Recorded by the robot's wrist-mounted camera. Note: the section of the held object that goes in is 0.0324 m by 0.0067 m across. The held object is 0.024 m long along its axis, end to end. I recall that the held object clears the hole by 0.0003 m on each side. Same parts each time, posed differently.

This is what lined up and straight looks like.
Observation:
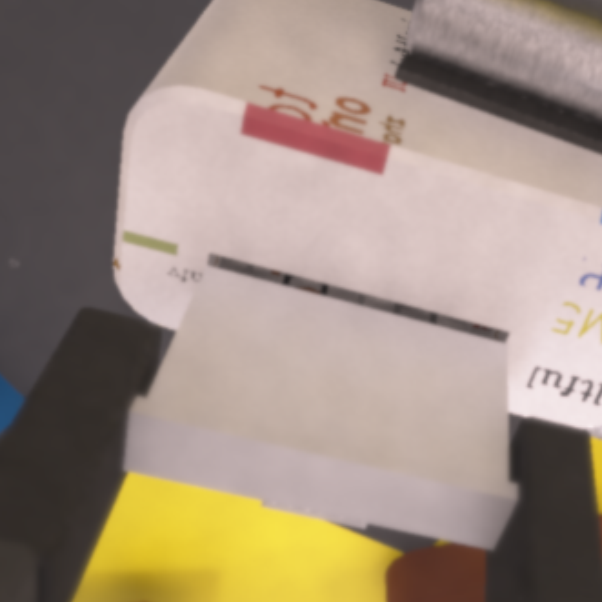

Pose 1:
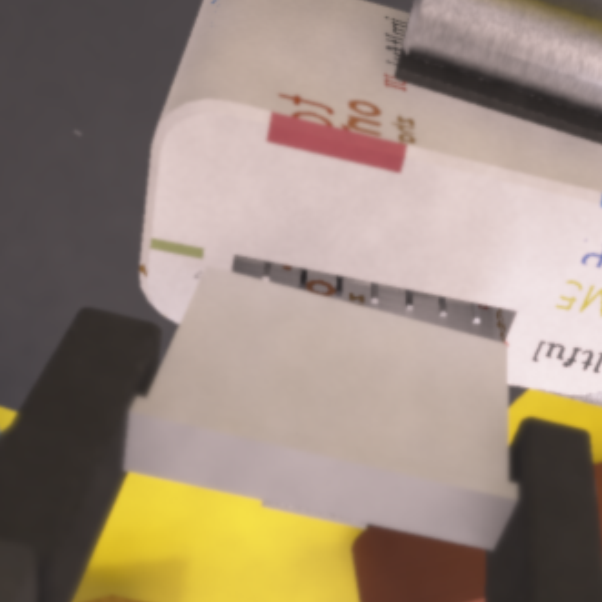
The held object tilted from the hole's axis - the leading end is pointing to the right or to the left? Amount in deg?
right, 6°

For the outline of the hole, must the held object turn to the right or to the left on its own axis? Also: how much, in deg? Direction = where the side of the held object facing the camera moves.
0°

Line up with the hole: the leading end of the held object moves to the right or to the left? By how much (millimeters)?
right, 2.1 mm

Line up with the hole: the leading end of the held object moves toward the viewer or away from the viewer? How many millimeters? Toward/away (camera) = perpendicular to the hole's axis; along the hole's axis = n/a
away, 2.9 mm

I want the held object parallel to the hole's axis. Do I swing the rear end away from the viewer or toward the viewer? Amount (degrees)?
away, 2°

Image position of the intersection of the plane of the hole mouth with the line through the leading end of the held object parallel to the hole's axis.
(355, 287)

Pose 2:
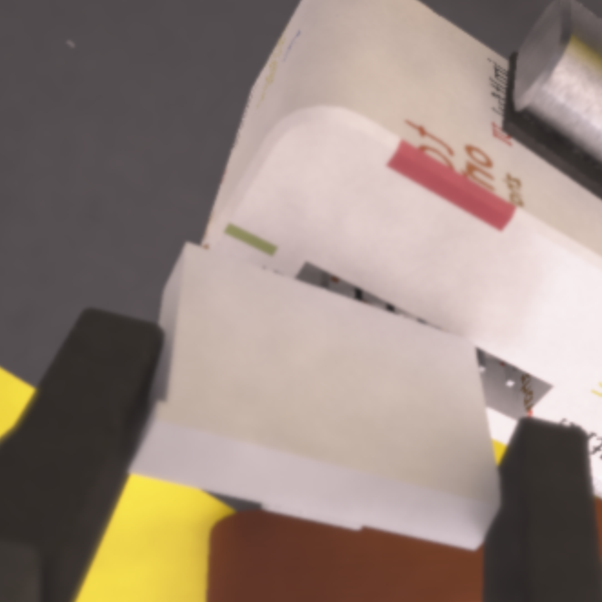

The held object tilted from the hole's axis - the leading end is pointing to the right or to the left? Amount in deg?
left, 6°

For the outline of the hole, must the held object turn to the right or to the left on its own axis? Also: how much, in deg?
right, 4°

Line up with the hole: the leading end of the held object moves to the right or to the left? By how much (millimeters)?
right, 10.4 mm

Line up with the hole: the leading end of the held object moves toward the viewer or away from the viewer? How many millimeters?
away, 5.8 mm

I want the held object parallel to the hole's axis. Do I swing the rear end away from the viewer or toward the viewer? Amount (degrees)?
toward, 4°

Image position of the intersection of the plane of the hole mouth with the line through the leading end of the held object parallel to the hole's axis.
(329, 300)

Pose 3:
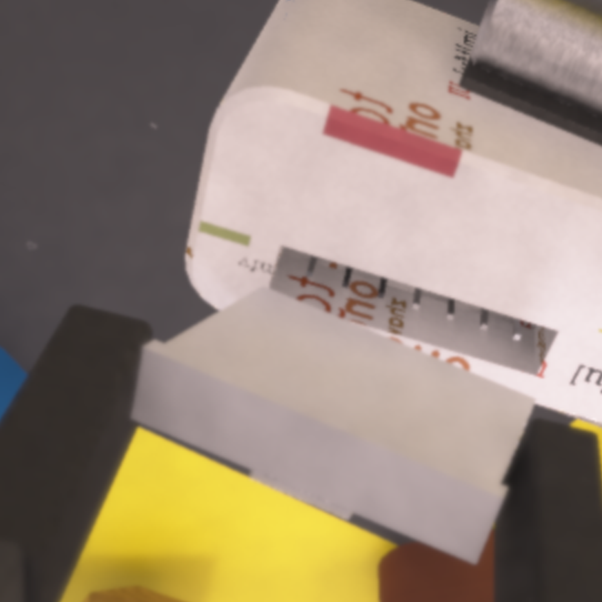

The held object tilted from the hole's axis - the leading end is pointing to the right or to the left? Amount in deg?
right, 14°

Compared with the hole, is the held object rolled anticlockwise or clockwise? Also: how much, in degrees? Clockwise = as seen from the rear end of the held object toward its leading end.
anticlockwise, 3°

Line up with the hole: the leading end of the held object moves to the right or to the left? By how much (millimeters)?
right, 1.9 mm

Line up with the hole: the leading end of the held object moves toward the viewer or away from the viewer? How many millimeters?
toward, 2.6 mm

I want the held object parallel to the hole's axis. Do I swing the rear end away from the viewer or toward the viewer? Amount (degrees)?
away, 17°

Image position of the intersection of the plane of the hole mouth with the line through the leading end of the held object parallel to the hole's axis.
(395, 329)

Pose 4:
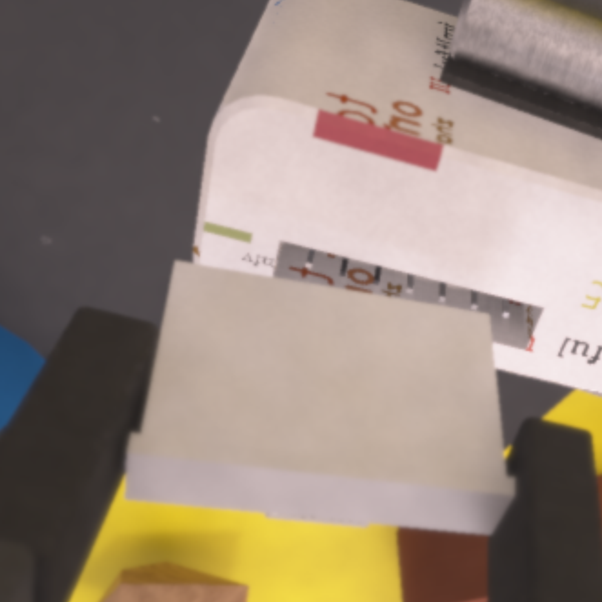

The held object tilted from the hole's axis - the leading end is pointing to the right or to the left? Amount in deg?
left, 6°

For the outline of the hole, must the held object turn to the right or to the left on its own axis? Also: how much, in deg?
0°

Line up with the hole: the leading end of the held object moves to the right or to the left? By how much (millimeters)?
right, 8.2 mm

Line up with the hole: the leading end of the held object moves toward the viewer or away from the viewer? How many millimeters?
away, 7.5 mm

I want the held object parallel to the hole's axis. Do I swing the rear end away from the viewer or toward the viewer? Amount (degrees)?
toward, 8°

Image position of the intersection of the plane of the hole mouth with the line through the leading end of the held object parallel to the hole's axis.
(348, 236)

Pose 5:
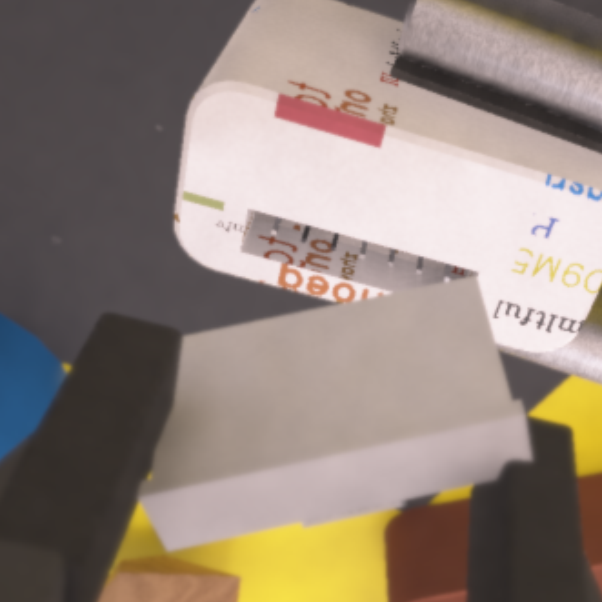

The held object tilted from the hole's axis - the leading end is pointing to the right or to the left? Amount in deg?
left, 9°

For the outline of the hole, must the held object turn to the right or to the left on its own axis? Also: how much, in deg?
right, 26°

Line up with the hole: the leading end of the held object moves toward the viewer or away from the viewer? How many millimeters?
away, 11.4 mm

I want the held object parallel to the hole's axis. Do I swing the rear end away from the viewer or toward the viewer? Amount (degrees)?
away, 3°

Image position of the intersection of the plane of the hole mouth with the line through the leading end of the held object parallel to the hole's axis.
(366, 190)

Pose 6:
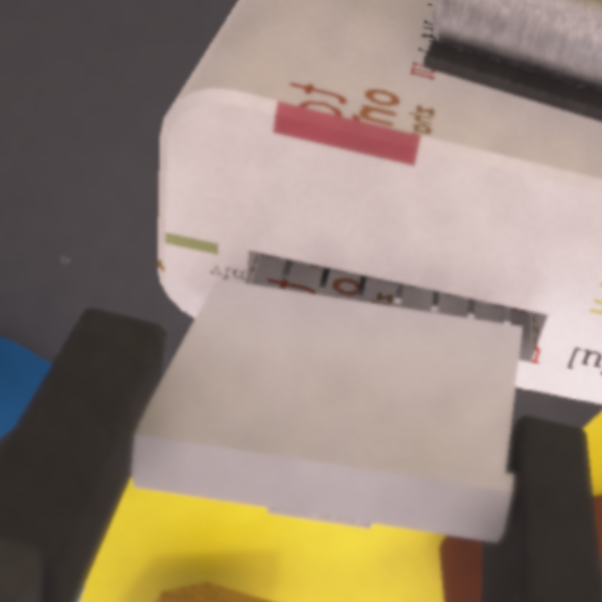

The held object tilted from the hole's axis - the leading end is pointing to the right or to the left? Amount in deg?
right, 4°

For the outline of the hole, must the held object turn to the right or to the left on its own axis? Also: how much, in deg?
right, 7°

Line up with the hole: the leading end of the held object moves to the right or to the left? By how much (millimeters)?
right, 2.5 mm

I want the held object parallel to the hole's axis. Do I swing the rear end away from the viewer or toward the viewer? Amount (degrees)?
toward, 1°

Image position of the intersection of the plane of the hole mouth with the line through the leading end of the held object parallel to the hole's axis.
(373, 306)

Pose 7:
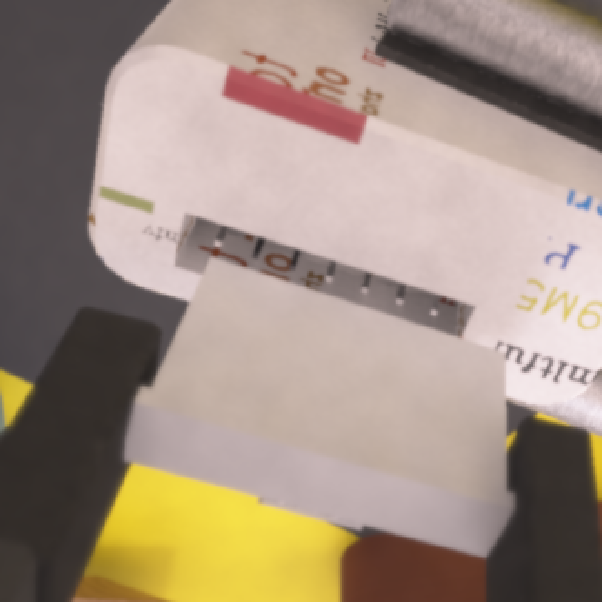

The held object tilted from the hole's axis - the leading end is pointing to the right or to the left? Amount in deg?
0°

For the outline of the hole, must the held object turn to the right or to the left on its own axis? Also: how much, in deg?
left, 1°

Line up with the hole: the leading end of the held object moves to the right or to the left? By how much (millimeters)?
left, 4.0 mm

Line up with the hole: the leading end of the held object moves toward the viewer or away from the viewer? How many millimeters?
toward, 0.2 mm

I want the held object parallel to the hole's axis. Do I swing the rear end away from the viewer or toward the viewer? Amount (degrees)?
0°

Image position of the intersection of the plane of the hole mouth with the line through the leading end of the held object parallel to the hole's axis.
(361, 296)
